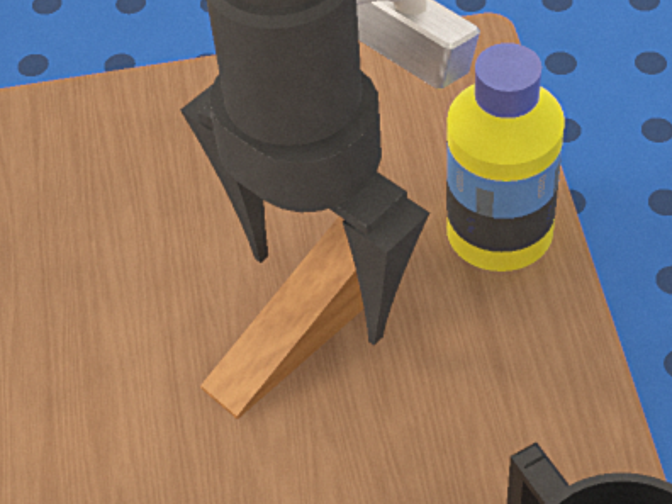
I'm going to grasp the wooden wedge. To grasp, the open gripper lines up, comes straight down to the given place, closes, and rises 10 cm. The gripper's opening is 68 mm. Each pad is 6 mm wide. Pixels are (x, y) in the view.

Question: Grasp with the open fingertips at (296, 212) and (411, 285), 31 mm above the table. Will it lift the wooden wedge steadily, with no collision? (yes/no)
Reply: yes
